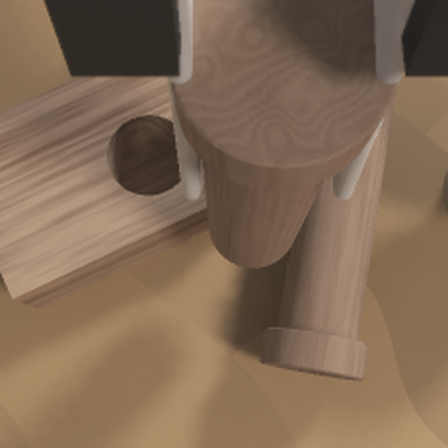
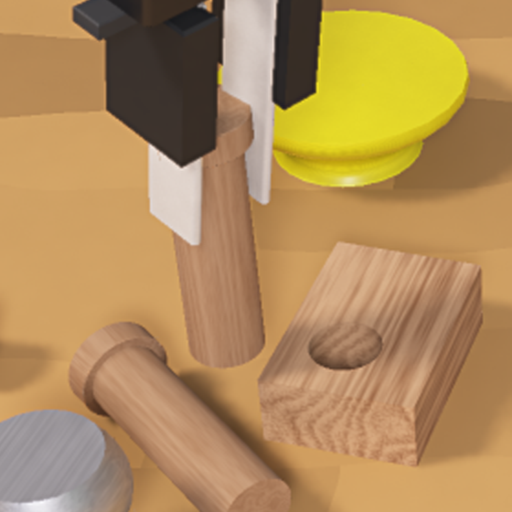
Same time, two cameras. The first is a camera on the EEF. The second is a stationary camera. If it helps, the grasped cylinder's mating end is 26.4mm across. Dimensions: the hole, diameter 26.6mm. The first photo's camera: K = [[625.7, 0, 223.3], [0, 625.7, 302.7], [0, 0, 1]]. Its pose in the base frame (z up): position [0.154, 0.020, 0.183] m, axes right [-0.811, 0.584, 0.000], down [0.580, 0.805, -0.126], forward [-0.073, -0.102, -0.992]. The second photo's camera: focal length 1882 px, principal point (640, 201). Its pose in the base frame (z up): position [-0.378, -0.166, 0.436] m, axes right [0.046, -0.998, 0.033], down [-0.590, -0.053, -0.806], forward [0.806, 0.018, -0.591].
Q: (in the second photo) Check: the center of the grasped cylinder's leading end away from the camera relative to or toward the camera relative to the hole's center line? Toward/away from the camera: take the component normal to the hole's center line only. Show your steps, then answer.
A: The second photo: tip at (227, 343), hole at (345, 345)
The first photo: tip at (252, 224), hole at (148, 155)
Let g be the gap along the axis, d the offset away from the second photo's camera, and s the offset to the right in the second photo
s ≈ -40.9 mm
In the second photo it looks 4.6 mm out along the axis: 0.76 g + 0.65 d + 0.03 s = 4.6
In the first photo it looks 23.0 mm across the axis (right is positive): -0.85 d - 0.53 s = 23.0
Solving: g = 9.0 mm, d = -1.6 mm
=> toward
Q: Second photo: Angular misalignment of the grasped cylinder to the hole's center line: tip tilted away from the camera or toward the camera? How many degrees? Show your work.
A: Tip at (227, 343)
50 mm back along its center line: (212, 229)
If it were straight, that would be at (212, 229)
The difference has a component of 0.0 px toward the camera
At about 1.78 px/mm, that's 0.0 / 1.78 = 0.0 mm
Its top leans asin(0.0 / 50) = 0° that way
=> 0 degrees
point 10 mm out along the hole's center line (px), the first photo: (144, 143)
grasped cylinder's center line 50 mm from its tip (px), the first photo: (263, 167)
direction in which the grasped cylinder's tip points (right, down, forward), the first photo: [0.00, 0.13, 0.99]
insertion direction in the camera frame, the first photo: [0.00, 0.13, 0.99]
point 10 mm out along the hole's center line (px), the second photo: (343, 324)
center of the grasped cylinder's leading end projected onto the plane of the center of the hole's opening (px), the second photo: (229, 361)
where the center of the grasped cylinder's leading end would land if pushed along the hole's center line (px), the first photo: (251, 231)
